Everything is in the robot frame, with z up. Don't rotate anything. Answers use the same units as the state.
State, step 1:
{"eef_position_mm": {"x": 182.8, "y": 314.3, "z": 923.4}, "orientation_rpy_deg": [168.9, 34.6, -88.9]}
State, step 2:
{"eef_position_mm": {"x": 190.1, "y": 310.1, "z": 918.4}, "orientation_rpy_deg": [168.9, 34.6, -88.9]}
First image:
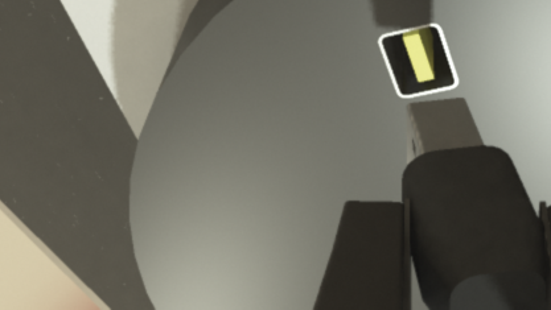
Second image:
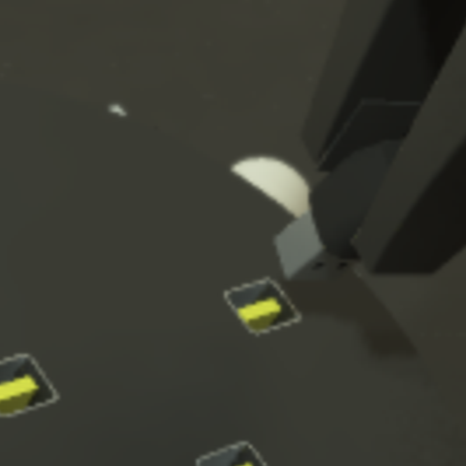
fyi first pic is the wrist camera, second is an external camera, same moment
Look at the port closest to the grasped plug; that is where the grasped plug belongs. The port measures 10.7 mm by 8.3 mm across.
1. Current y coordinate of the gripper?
310.1
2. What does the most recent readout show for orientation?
[168.9, 34.6, -88.9]
